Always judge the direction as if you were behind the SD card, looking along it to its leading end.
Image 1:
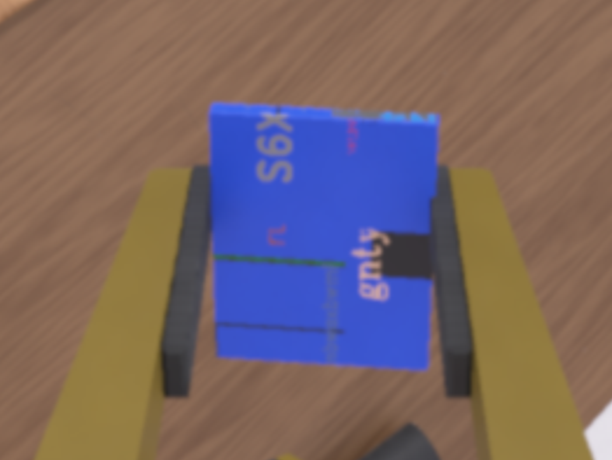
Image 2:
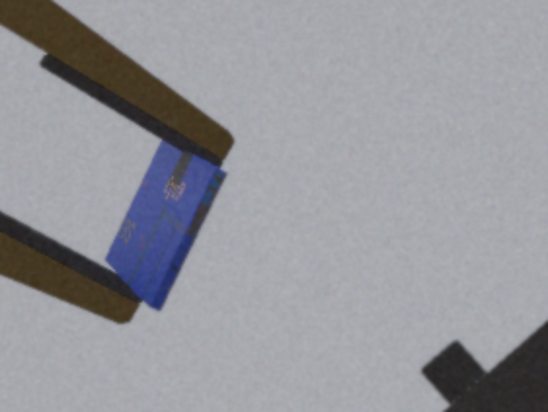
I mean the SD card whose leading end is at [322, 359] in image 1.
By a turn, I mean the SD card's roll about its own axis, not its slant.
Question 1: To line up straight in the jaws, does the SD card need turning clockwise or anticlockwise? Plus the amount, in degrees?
Anticlockwise, 5°
